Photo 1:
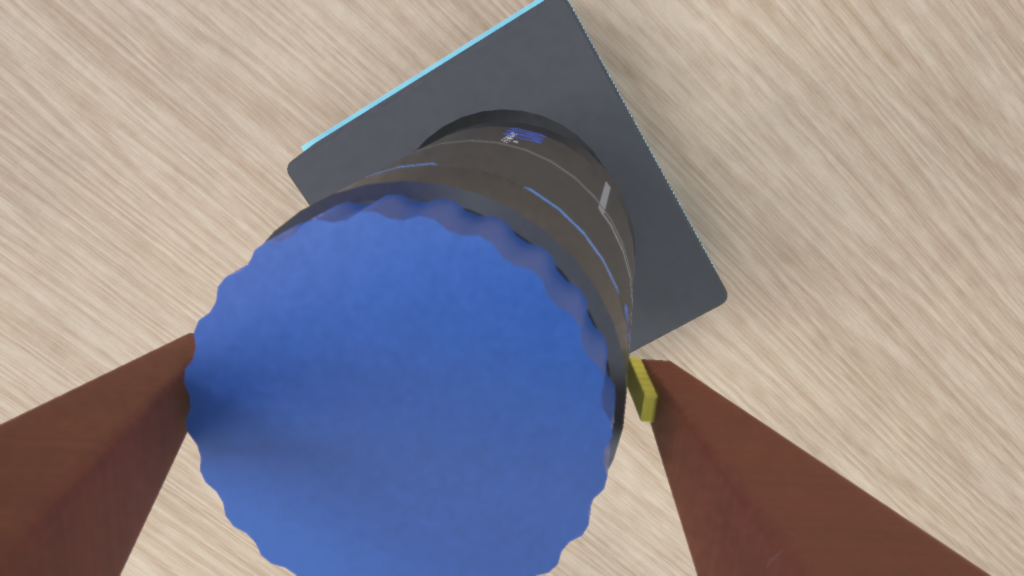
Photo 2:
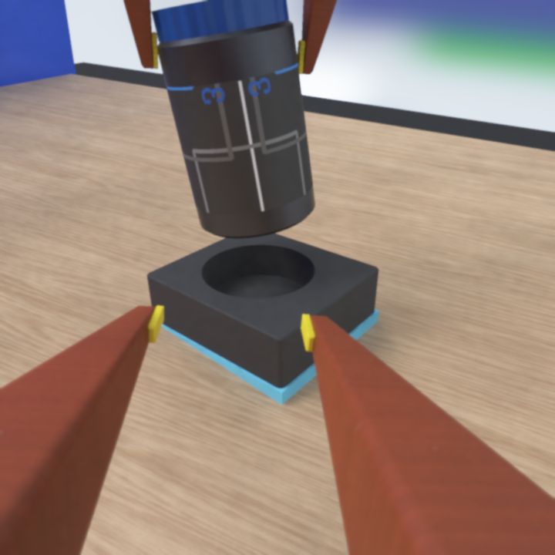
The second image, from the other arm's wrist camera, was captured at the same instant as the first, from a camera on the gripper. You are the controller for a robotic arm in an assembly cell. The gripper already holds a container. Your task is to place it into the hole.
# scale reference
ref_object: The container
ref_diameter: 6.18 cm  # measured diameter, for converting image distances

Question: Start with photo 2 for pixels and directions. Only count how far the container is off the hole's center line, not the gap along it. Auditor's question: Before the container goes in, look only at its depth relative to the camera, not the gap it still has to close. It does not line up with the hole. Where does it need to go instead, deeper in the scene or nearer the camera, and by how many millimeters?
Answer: Nearer the camera, 2.4 mm

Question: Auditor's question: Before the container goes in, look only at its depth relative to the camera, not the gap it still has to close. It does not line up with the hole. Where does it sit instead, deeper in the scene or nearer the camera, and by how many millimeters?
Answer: Deeper in the scene, 2.4 mm

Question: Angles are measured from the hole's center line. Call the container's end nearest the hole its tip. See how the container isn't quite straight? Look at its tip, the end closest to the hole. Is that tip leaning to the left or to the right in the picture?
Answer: Right

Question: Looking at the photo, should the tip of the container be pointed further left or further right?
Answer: It should be pointed further left.
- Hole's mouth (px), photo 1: [504, 224]
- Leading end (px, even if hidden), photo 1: [507, 249]
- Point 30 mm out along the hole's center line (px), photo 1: [502, 255]
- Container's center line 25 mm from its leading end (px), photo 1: [489, 276]
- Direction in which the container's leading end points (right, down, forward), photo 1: [0.15, -0.28, 0.95]
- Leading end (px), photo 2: [258, 214]
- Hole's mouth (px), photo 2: [258, 268]
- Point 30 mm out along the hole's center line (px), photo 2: [257, 218]
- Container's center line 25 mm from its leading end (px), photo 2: [249, 169]
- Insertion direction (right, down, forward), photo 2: [0.01, 0.87, 0.48]
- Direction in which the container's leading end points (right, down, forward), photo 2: [0.15, 0.86, 0.48]
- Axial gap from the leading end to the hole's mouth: 31.4 mm
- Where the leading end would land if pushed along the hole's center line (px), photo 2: [259, 266]
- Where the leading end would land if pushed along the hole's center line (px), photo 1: [509, 217]
